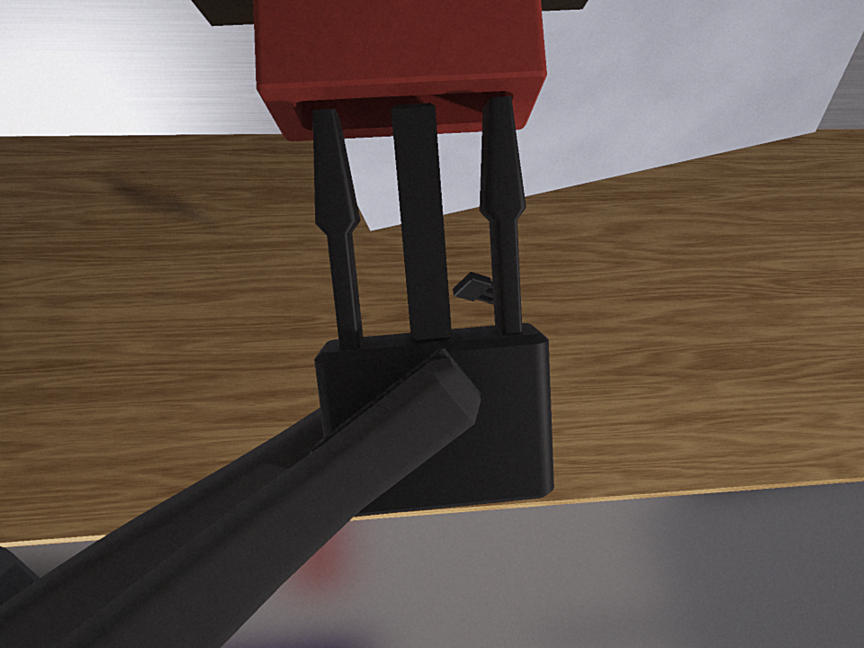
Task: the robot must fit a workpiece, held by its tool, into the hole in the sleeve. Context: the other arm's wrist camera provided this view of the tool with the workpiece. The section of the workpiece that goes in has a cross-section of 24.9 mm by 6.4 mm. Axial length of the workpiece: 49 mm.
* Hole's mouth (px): [404, 111]
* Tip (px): [412, 108]
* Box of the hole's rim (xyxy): [290, 90, 515, 131]
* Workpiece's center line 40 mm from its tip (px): [438, 429]
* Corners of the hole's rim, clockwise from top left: [290, 101], [515, 90], [505, 121], [304, 131]
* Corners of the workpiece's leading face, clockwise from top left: [311, 110], [512, 95], [501, 107], [320, 120]
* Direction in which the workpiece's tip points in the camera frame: [-0.08, -0.98, -0.19]
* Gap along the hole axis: 1.3 mm
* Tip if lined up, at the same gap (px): [405, 122]
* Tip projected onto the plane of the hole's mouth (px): [411, 97]
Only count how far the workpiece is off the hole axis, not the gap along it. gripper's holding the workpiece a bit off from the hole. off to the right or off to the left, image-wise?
to the right
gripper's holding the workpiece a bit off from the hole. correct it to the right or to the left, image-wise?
to the left
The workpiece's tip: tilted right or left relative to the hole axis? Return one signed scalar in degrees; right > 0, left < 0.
-1
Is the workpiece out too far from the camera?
No
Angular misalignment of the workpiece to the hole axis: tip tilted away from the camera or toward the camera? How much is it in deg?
Toward, 16°
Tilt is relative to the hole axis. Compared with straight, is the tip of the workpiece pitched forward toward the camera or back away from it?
The tip is pitched forward toward the camera.
